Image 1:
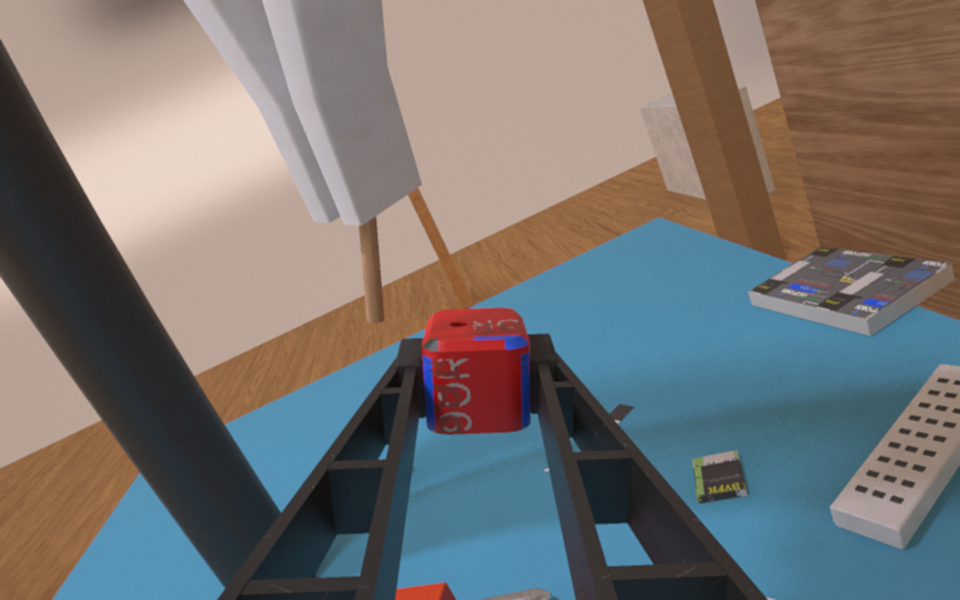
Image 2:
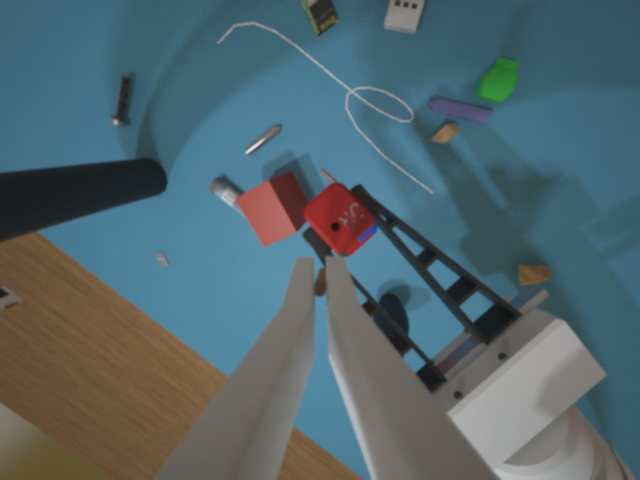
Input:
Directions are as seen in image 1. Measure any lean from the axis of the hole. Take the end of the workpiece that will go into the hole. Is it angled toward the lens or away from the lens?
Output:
Toward the lens
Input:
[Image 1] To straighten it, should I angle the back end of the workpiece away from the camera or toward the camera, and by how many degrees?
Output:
Toward the camera, 3 degrees
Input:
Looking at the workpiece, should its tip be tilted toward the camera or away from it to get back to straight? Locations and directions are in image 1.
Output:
away
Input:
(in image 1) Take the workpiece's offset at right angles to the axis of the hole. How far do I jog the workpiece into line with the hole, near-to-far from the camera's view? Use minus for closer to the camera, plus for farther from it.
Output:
+10 mm
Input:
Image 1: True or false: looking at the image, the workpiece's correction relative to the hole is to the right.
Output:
True
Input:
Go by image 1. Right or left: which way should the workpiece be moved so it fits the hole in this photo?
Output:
right
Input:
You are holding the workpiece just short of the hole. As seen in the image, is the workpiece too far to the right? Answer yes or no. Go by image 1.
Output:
No
